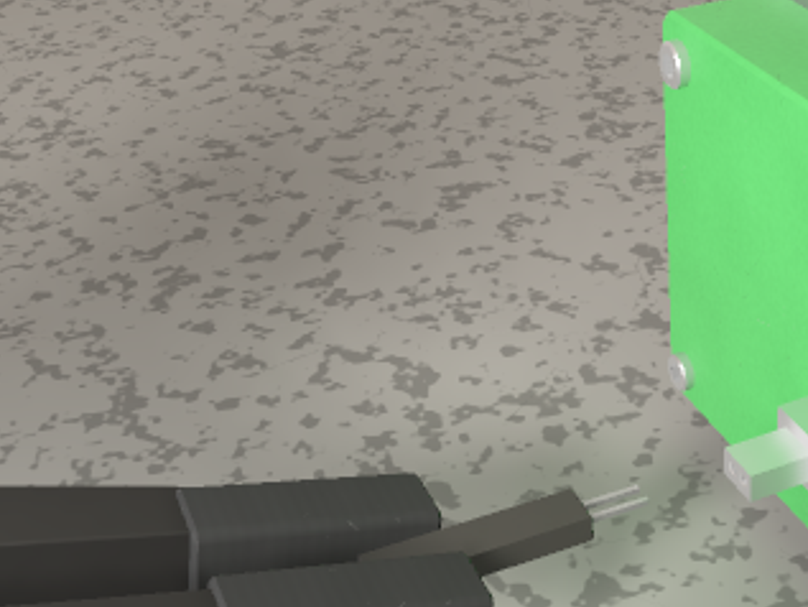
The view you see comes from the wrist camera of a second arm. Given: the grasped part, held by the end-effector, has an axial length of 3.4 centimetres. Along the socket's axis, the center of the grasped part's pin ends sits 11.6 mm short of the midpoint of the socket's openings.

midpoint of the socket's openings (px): [737, 474]
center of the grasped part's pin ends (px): [642, 494]
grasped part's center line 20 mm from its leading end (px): [486, 544]
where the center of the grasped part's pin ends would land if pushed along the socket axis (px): [726, 466]
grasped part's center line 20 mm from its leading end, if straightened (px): [488, 547]
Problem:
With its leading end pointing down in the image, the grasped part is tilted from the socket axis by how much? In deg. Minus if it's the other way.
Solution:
+0.9
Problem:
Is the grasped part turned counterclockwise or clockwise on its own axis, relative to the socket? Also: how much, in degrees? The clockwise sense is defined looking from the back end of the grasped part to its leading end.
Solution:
Unclear from this view: probably between 22.0 degrees clockwise and 21.0 degrees counterclockwise. A closer look or another angle would help.
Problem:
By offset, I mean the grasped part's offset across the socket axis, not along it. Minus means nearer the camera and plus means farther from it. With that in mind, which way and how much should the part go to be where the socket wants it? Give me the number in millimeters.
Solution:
-2.4 mm
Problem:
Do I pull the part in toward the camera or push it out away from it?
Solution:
Pull it in toward the camera, 2.4 mm.
